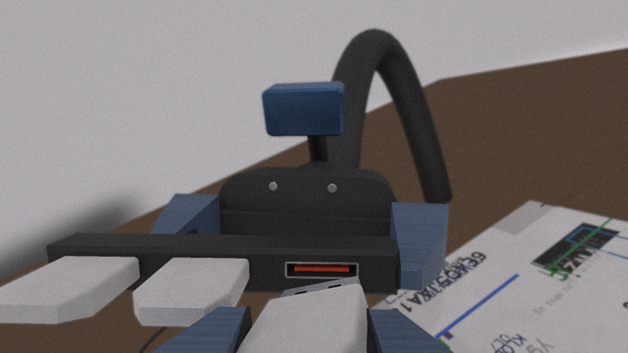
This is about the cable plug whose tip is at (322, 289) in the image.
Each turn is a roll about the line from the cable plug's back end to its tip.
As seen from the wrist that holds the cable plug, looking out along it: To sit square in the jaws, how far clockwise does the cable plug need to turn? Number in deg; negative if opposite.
17.6

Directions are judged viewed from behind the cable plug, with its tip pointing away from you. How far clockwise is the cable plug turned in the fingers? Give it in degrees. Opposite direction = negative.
-17.6

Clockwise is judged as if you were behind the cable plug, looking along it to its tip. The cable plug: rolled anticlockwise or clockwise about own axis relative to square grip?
Anticlockwise

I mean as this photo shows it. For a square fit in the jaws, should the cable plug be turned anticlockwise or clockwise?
Clockwise
